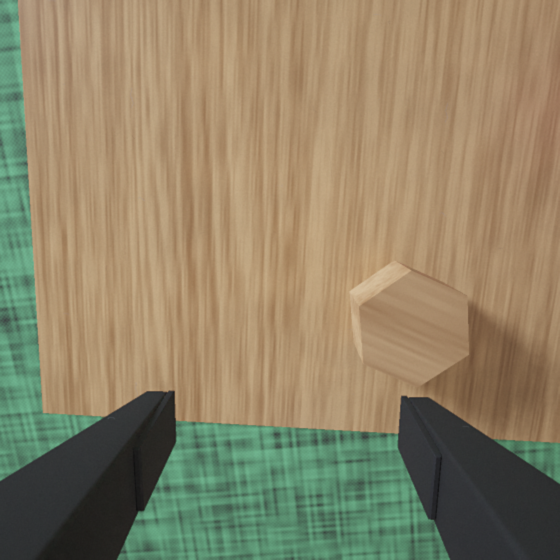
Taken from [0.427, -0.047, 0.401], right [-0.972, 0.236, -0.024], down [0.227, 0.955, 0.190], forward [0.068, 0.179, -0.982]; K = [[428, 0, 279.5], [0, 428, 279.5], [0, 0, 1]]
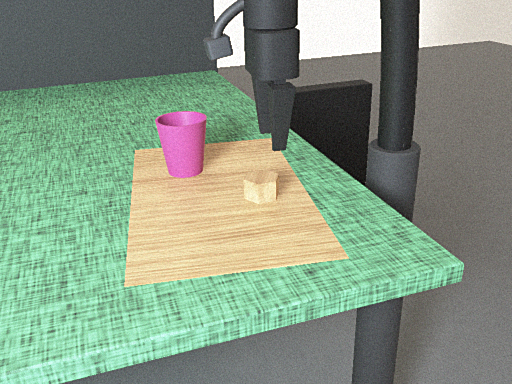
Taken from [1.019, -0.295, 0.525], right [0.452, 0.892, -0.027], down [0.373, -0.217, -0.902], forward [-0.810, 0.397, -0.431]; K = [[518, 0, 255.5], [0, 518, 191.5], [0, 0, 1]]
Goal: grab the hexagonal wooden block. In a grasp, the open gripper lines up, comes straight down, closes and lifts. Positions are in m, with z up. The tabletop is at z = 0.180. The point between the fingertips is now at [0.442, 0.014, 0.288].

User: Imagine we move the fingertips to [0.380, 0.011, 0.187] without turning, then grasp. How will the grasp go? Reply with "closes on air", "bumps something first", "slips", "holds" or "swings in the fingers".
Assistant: holds
